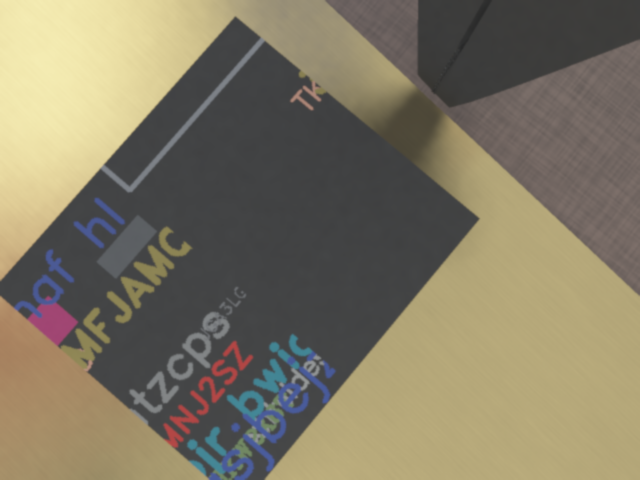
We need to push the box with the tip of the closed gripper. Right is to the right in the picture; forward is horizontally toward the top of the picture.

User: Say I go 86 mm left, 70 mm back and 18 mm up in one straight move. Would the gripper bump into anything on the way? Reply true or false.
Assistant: true
